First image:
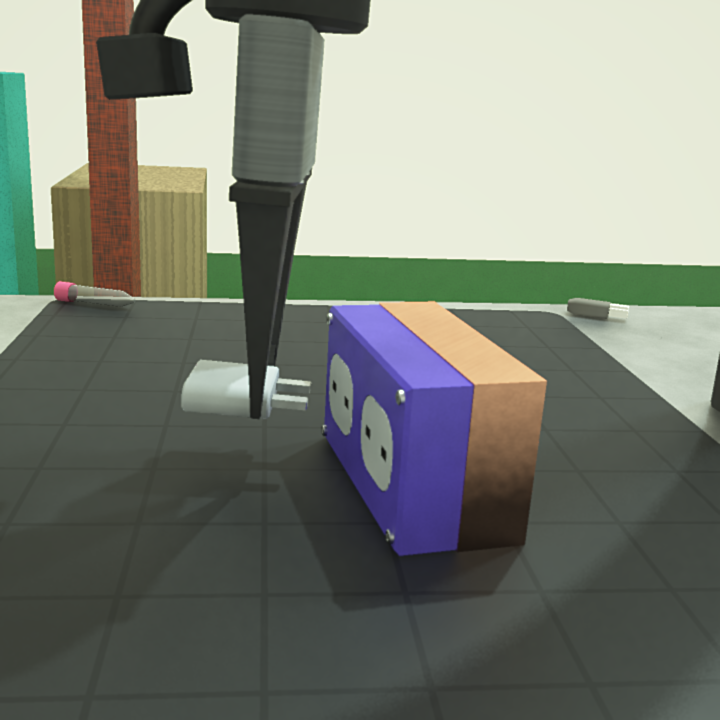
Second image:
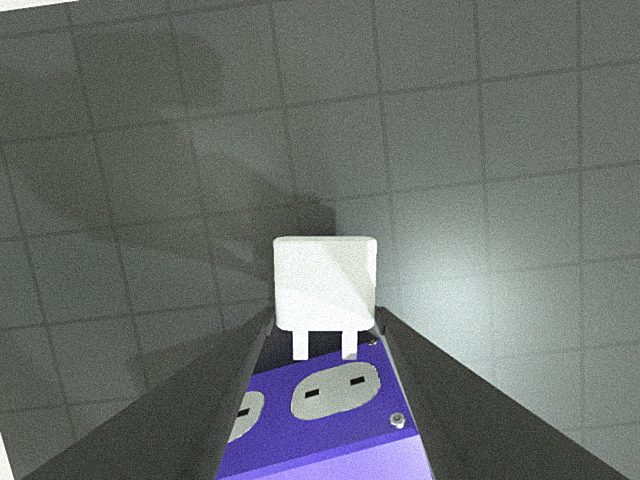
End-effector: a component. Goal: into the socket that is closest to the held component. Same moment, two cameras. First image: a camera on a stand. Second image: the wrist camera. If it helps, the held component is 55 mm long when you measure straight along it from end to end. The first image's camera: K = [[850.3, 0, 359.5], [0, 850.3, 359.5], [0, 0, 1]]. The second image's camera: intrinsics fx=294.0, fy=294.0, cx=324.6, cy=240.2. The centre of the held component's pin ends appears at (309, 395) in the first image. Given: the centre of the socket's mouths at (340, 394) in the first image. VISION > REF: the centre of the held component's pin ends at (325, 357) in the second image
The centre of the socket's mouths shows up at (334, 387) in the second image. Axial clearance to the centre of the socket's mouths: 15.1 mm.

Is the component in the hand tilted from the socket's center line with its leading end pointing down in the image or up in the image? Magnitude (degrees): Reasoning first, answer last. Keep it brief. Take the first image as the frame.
Leading end at (309, 395)
50 mm back along its center line: (202, 385)
If it were straight, that would be at (201, 400)
The difference has a component of 15.7 px up in the image
At about 2.18 px/mm, that's 15.7 / 2.18 = 7.2 mm
Its tail end leans asin(7.2 / 50) = 8° that way, so its leading end points down in the image
Answer: down, 8°
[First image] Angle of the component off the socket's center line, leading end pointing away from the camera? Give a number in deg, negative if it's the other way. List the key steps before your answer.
If it were straight, the component would be seen about 77° from end-on
It's seen about 92° from end-on
Its tail end leans 92 - 77 = 15° away from the camera, so its leading end points towards the camera
Answer: -15
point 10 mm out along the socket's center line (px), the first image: (319, 395)
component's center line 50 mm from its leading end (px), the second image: (325, 251)
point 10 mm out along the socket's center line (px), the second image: (328, 367)
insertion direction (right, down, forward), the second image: [0.29, 0.95, 0.12]
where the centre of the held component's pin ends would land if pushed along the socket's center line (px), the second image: (334, 387)
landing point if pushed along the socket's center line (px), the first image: (340, 394)
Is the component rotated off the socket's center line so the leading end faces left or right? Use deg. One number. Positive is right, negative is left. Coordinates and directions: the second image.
-16
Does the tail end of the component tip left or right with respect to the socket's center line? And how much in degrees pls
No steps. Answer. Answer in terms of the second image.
right, 16°
